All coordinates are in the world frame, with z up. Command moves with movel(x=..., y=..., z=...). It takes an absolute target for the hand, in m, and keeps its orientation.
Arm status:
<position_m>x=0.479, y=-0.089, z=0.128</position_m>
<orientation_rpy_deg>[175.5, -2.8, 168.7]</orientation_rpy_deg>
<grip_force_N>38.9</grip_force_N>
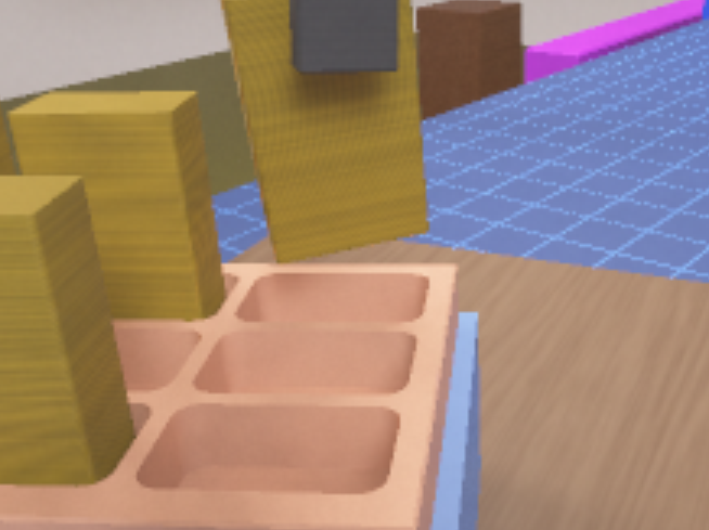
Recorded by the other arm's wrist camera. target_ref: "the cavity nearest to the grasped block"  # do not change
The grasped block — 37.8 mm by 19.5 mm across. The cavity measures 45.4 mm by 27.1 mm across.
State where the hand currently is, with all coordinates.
x=0.479, y=-0.089, z=0.128
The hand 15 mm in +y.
movel(x=0.479, y=-0.074, z=0.128)
